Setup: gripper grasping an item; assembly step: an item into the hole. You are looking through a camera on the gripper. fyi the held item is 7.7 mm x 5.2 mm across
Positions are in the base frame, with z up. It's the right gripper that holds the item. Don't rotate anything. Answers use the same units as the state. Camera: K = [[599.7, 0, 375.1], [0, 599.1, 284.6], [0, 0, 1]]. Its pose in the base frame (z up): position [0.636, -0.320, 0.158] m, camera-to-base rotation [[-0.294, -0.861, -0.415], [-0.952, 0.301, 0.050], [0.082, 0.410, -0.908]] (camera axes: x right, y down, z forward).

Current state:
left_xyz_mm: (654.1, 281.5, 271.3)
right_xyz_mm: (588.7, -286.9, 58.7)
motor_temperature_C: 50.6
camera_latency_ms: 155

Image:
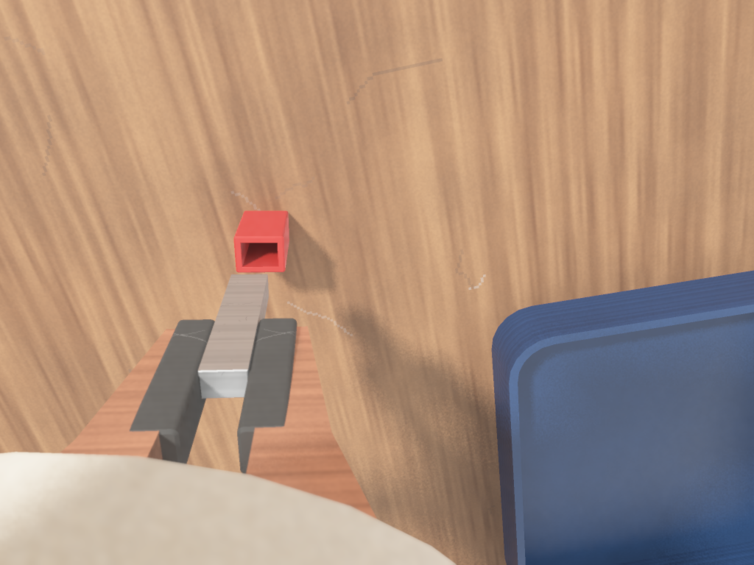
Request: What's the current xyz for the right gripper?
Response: (588.7, -286.9, 58.7)

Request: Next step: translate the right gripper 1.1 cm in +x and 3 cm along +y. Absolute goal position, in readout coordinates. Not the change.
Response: (599.7, -256.9, 58.7)
